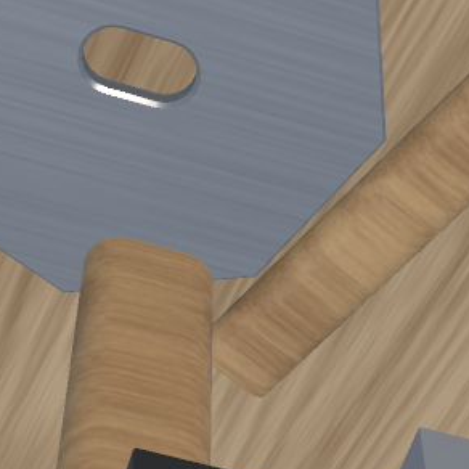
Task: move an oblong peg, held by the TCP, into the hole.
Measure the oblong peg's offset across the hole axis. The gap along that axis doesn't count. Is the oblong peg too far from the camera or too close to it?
Too far from the camera, by 5.3 mm.
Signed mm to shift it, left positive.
2.9 mm
